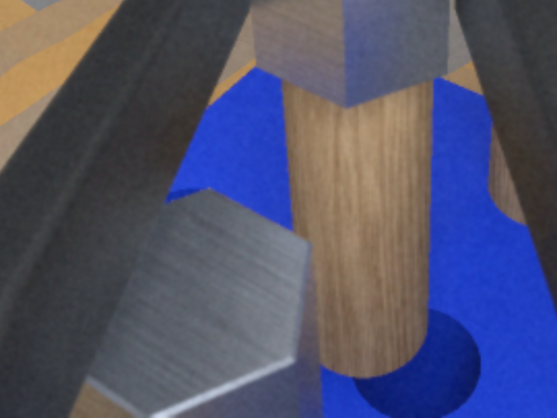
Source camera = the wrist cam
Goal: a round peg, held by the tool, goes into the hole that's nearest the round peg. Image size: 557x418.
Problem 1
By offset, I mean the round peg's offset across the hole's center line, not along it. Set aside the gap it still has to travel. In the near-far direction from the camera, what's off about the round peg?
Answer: It's too far from the camera.
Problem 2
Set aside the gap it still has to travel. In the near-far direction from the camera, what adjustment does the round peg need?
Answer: Move it nearer the camera.
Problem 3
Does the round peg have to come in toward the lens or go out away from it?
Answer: in
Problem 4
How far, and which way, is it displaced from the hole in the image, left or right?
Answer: 8.9 mm left
